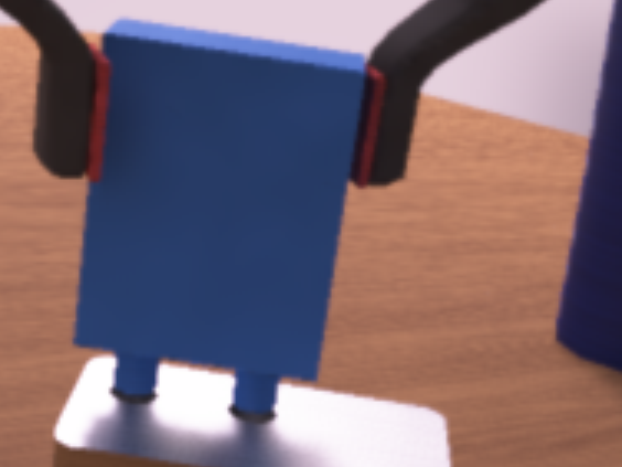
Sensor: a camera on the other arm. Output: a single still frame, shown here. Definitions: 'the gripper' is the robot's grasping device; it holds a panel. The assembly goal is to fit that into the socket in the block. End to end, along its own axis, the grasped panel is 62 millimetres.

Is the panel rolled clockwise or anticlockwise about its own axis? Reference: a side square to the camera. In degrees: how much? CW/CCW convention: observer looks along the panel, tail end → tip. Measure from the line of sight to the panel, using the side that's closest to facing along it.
clockwise, 4°

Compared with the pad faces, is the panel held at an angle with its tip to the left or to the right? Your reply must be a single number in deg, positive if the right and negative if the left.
-1

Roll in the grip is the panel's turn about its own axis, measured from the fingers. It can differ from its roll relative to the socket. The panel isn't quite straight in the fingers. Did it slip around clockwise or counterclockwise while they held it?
It slipped around clockwise, 22 degrees.

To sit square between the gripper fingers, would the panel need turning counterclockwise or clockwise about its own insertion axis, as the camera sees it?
Counterclockwise
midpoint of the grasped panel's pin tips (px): [193, 396]
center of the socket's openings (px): [192, 402]
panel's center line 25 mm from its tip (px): [210, 262]
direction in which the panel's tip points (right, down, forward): [-0.14, 0.92, 0.37]
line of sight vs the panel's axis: 67°
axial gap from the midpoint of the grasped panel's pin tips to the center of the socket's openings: 0.0013 m
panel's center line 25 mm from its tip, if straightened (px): [212, 262]
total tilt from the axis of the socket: 1°
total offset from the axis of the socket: 0.0001 m
